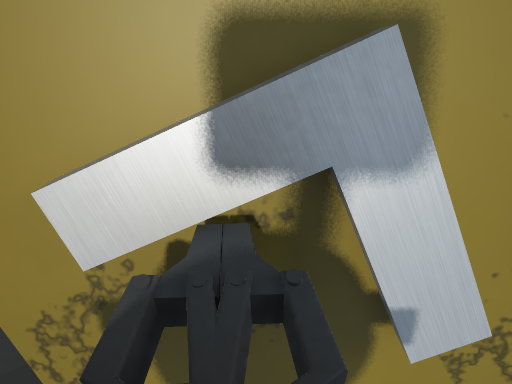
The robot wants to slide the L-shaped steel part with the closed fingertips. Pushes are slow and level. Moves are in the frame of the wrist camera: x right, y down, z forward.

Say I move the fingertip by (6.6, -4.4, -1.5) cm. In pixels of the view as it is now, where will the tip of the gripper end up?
(451, 93)

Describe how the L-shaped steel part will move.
It slides along with almost no turn.

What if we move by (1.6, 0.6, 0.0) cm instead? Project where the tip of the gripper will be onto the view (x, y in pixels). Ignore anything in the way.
(273, 257)

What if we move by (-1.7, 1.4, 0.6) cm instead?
(176, 277)

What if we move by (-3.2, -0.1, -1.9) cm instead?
(104, 243)
